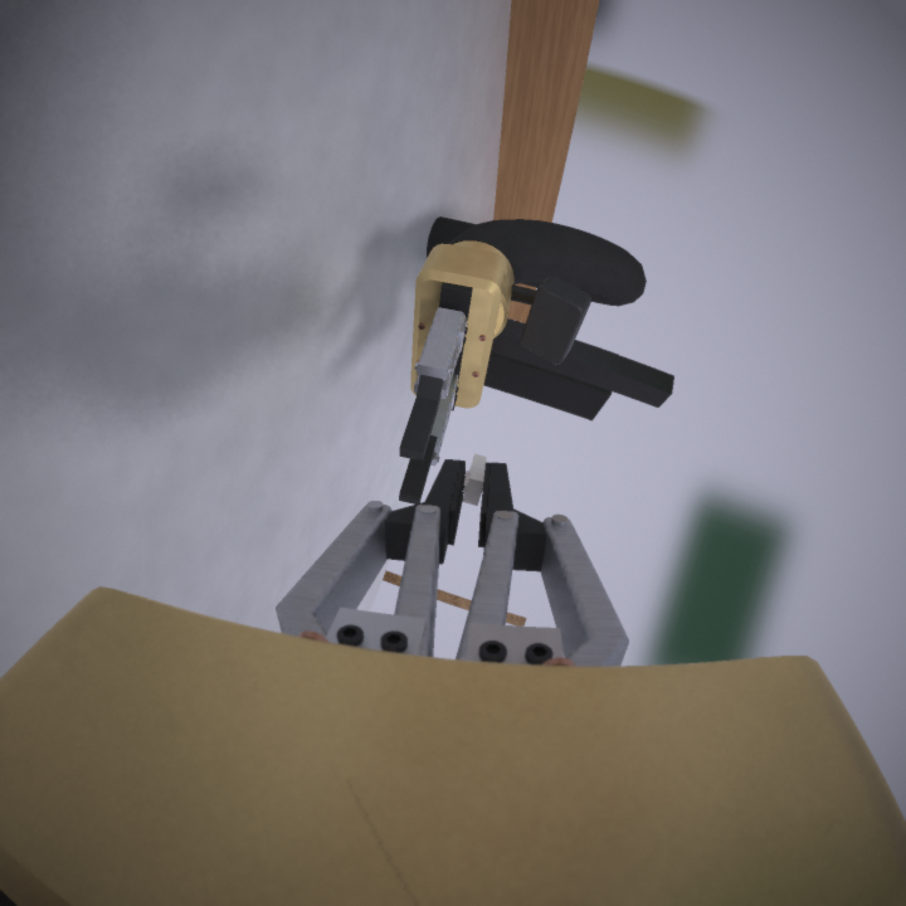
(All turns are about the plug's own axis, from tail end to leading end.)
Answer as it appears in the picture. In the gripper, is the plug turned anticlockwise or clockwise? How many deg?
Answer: clockwise, 13°
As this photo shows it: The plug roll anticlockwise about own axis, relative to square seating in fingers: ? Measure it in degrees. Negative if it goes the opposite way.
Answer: -13
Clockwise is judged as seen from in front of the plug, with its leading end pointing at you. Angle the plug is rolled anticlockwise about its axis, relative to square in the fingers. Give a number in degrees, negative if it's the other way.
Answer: 13
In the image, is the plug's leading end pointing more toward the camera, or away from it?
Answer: away
